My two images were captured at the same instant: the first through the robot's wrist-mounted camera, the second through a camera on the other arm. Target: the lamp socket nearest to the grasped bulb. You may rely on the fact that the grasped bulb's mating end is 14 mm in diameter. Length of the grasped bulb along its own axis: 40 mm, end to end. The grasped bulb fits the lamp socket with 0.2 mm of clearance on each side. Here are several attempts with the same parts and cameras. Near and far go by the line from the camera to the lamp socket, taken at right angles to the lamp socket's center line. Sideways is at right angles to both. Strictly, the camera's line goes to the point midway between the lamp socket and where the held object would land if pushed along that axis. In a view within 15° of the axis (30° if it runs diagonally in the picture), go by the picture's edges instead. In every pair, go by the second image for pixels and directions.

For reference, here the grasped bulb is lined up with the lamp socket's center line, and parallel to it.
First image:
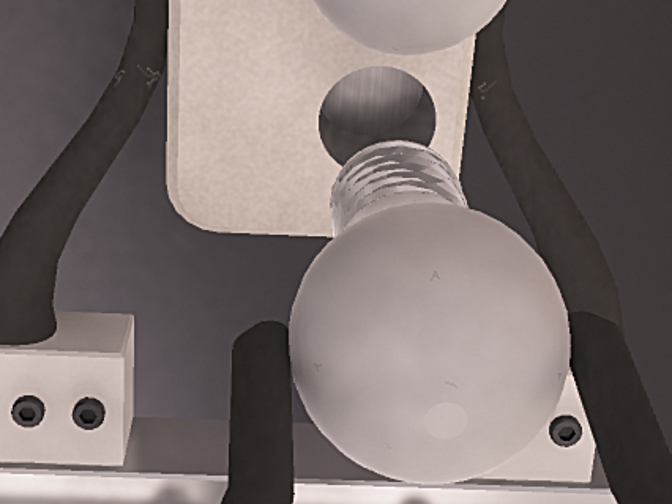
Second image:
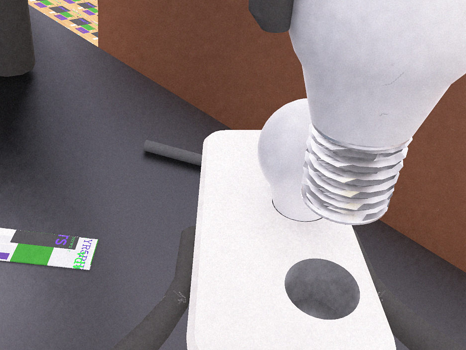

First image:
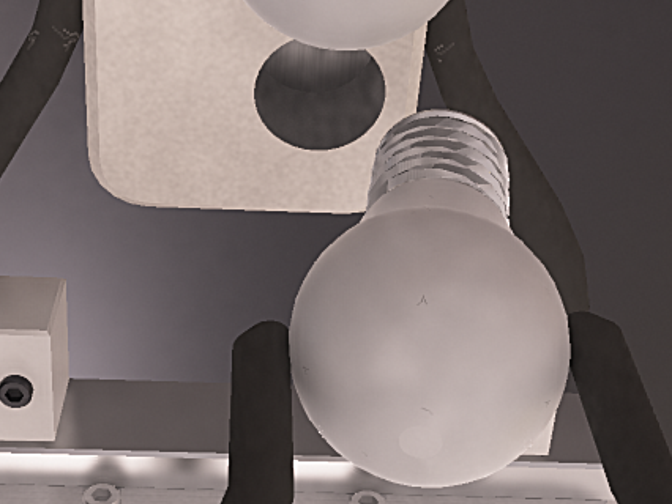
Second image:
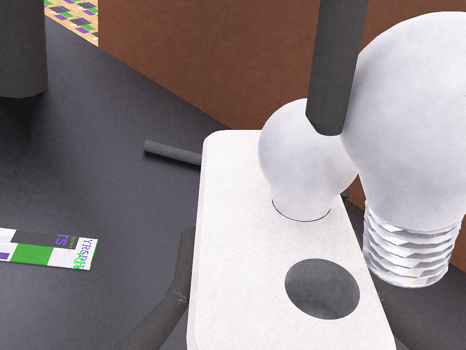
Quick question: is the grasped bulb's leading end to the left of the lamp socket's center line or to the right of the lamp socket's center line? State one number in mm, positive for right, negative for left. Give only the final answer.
11.7
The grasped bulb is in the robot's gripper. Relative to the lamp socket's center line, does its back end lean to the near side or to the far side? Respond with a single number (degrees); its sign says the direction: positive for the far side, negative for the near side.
-5
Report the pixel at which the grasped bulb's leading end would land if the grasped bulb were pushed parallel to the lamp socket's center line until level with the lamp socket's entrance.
[387, 295]
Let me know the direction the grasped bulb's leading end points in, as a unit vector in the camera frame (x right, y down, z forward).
[0.16, 0.78, 0.60]

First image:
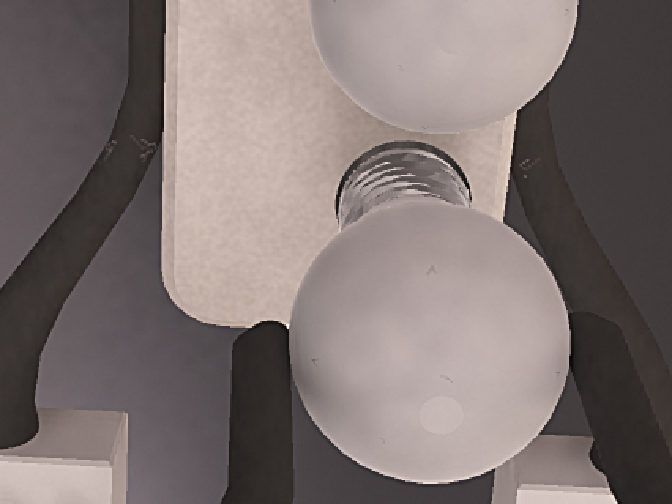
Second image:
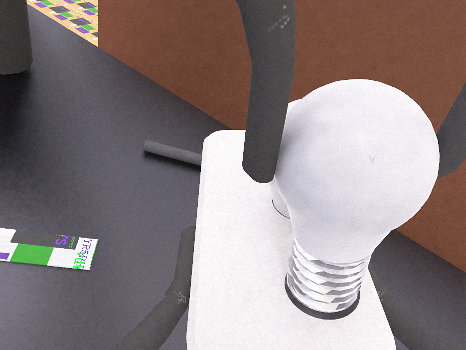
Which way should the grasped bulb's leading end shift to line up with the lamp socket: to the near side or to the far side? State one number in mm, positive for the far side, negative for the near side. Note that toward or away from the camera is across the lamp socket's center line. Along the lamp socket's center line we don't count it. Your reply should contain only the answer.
-0.1
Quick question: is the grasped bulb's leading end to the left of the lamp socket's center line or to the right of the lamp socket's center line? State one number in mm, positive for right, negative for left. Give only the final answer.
-0.1
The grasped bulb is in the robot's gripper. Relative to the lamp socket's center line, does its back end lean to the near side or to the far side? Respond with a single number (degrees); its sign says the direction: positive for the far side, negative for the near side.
0
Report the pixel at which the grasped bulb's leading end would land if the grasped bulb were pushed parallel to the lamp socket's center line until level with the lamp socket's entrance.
[321, 286]
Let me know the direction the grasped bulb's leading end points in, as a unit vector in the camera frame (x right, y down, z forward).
[0.00, 0.80, 0.60]

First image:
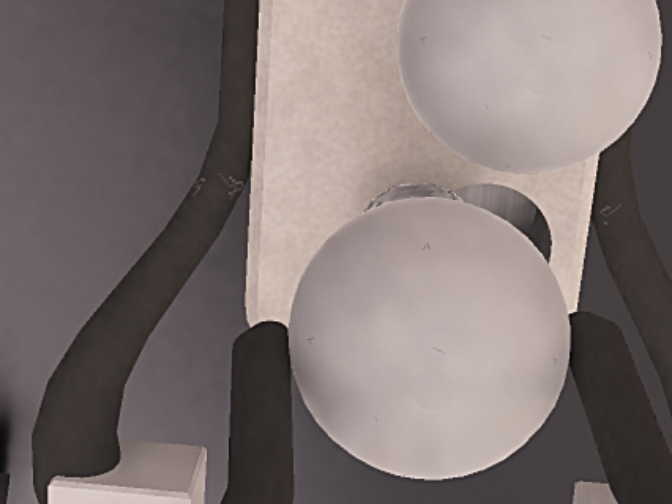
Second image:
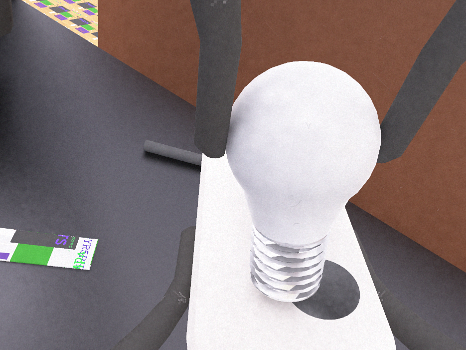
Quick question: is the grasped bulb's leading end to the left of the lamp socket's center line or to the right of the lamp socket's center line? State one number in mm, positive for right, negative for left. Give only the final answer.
-7.2
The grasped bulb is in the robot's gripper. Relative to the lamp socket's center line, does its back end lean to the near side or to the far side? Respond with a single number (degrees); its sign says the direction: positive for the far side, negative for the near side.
6
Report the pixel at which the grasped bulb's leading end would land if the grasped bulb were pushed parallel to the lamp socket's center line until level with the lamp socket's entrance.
[283, 283]
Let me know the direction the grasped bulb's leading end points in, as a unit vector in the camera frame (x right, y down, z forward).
[0.00, 0.86, 0.51]

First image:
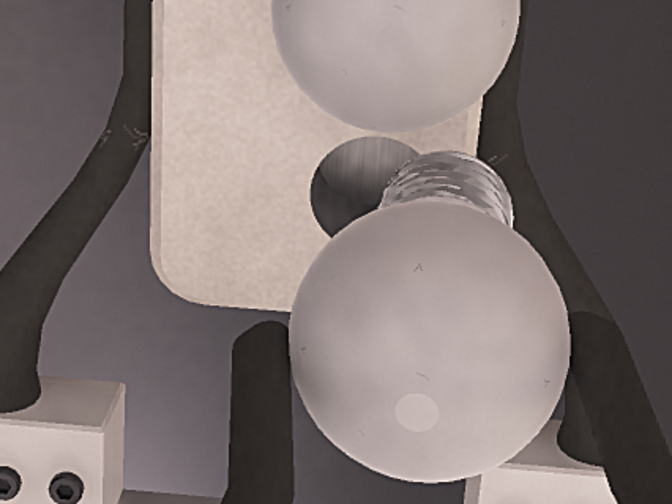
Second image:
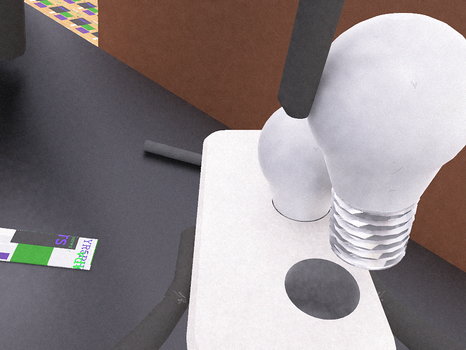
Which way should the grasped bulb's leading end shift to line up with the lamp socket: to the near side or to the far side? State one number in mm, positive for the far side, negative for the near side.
-5.8
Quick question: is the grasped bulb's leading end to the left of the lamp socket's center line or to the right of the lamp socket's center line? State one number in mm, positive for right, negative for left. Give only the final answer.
5.6
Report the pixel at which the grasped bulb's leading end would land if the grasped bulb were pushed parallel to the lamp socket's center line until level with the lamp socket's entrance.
[356, 274]
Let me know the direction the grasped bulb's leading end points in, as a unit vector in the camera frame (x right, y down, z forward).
[0.10, 0.81, 0.58]

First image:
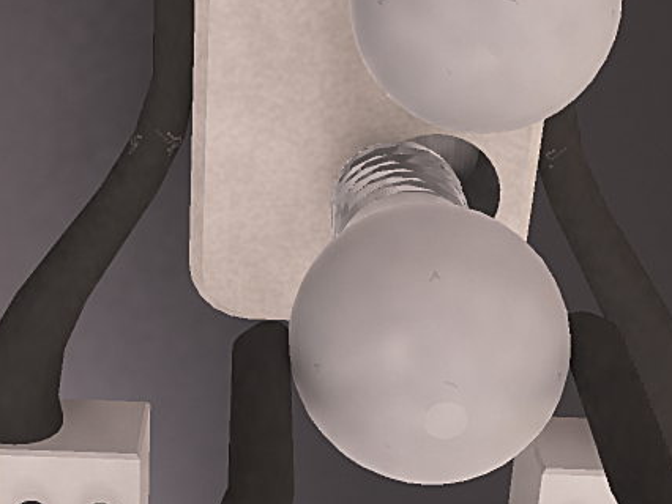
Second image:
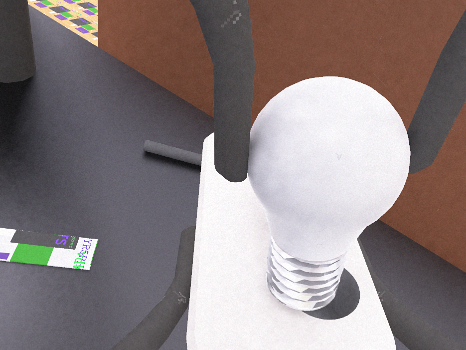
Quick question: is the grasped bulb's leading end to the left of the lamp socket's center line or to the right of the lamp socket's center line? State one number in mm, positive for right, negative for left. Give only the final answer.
-4.0
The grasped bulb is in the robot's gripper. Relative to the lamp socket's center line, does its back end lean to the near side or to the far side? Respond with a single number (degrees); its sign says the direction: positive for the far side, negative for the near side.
0
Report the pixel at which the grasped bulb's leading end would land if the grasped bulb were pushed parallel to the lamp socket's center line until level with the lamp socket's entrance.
[300, 285]
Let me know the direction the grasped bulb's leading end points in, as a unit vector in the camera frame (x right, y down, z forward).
[0.00, 0.80, 0.60]
